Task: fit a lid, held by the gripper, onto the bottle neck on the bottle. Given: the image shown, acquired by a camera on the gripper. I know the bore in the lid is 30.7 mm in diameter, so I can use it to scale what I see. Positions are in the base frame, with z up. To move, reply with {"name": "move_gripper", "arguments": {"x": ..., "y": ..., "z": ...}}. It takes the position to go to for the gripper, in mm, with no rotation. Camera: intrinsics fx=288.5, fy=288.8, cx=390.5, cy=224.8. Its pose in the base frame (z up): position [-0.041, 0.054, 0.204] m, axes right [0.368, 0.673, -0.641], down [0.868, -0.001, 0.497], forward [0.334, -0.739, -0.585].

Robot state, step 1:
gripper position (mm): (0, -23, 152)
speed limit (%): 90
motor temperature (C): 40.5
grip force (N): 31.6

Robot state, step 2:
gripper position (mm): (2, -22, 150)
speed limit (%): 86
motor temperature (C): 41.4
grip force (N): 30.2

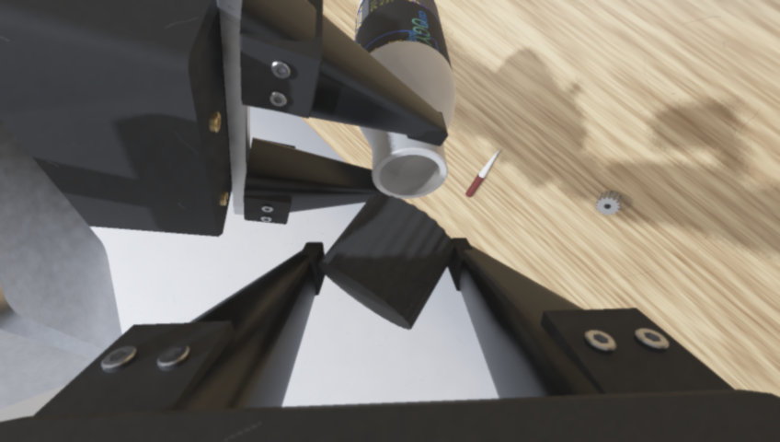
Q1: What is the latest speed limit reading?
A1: 86%
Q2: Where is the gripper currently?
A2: (2, -22, 150)
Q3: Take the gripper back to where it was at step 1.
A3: {"name": "move_gripper", "arguments": {"x": 0, "y": -23, "z": 152}}
